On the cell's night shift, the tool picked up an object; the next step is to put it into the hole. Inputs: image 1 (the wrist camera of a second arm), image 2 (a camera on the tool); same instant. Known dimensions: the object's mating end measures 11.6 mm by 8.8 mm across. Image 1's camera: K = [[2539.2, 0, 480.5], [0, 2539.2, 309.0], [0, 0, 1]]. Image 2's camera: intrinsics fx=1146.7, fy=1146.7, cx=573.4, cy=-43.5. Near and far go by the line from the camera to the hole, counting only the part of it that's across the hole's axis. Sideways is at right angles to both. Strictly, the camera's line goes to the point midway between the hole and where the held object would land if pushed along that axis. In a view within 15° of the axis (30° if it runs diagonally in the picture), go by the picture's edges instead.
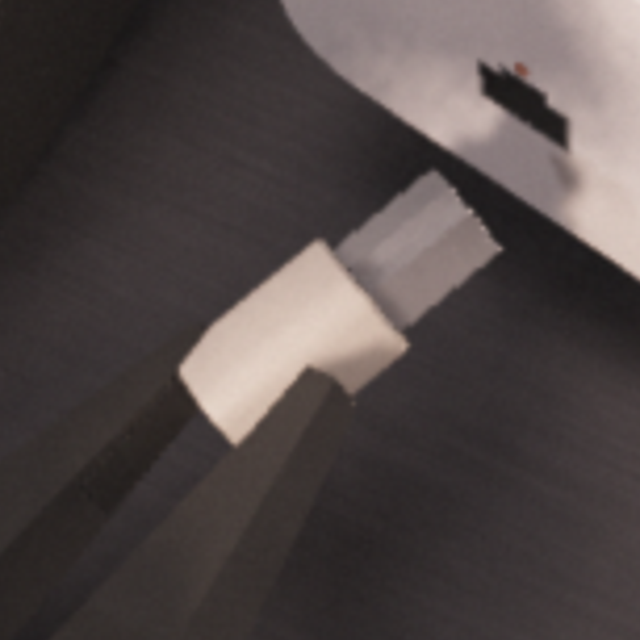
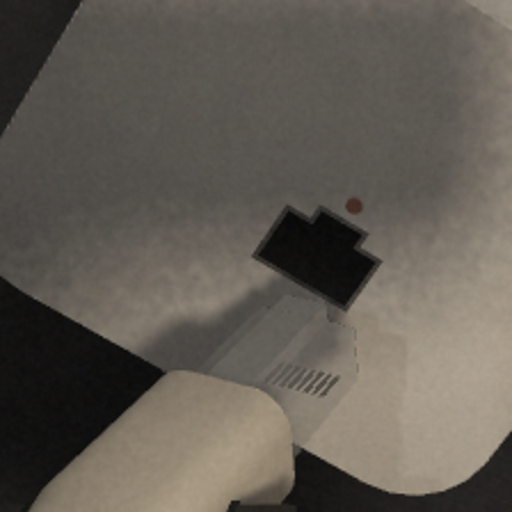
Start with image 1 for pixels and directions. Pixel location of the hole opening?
[524, 106]
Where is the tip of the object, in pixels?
[466, 208]
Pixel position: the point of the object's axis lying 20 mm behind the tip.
[331, 319]
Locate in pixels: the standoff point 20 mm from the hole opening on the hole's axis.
[416, 228]
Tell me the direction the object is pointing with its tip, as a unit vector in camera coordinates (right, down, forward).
[0.77, -0.63, 0.03]
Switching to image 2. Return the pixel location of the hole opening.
[317, 258]
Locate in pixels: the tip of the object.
[310, 341]
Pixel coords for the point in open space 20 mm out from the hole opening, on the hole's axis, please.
[276, 357]
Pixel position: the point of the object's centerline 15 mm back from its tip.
[228, 430]
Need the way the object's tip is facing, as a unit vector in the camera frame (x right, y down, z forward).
[0.33, -0.28, 0.90]
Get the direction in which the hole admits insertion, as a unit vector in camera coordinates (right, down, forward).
[0.00, -0.26, 0.96]
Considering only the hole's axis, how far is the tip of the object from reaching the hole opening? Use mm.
14.5 mm
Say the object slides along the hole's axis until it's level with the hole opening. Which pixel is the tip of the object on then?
[337, 271]
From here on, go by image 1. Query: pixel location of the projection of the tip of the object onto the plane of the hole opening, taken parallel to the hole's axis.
[544, 120]
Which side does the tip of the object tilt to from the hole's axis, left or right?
right
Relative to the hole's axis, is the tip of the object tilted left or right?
right
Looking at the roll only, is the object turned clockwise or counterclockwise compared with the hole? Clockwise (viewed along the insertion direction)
counterclockwise
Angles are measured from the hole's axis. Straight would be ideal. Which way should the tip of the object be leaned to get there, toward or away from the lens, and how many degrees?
Away from the lens, 17°
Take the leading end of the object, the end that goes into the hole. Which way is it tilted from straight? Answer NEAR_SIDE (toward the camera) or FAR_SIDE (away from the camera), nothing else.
NEAR_SIDE
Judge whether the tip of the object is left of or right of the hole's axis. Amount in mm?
2.8 mm right
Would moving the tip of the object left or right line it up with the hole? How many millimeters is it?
2.8 mm left
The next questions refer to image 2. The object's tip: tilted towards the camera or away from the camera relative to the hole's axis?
towards
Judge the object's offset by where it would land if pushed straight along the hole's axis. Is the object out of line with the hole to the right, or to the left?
right
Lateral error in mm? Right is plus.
2.8 mm
